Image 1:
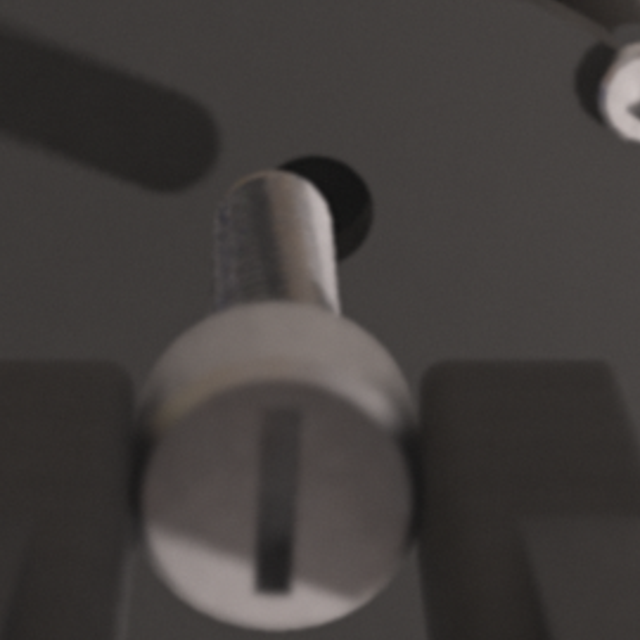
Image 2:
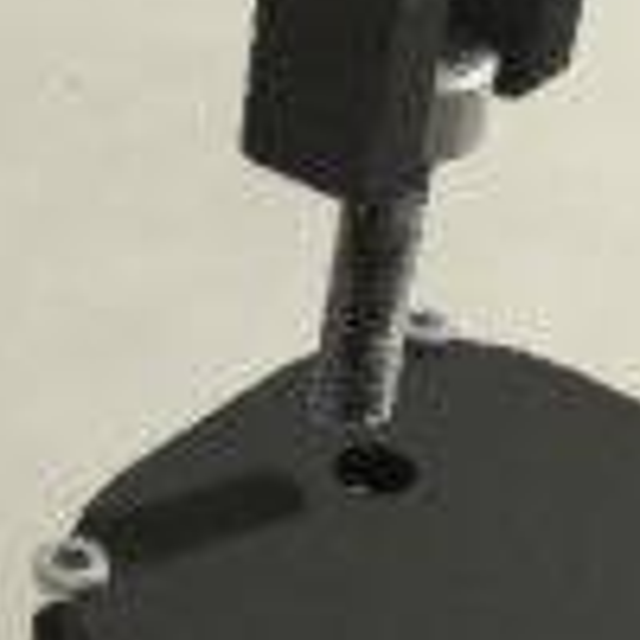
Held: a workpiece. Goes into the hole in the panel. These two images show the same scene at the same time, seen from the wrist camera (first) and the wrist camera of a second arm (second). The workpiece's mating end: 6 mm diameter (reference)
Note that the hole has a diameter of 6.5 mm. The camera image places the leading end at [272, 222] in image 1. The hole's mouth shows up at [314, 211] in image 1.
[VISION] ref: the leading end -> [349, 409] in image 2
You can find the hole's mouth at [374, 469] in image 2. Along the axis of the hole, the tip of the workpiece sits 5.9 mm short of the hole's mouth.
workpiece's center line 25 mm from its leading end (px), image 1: [276, 452]
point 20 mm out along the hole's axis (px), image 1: [322, 373]
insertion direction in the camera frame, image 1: [0.00, -0.21, 0.98]
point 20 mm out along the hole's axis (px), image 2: [415, 239]
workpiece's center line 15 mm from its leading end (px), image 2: [379, 230]
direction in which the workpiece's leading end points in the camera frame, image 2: [-0.09, 0.79, 0.60]
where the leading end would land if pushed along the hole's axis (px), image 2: [339, 473]
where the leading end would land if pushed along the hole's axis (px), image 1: [272, 182]
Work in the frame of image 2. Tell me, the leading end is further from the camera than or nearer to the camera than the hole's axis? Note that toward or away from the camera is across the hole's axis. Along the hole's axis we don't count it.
nearer
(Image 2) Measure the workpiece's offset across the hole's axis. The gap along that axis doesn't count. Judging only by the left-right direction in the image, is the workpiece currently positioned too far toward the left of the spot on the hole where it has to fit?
Yes
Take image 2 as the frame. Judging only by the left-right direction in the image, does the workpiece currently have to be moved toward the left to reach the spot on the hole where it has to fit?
No
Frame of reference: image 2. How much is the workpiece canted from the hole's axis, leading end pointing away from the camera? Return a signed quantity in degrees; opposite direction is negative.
-0.4
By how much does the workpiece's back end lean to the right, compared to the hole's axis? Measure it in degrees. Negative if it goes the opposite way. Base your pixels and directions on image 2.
0.1
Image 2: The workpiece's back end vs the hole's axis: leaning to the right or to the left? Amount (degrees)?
right, 0.1 degrees
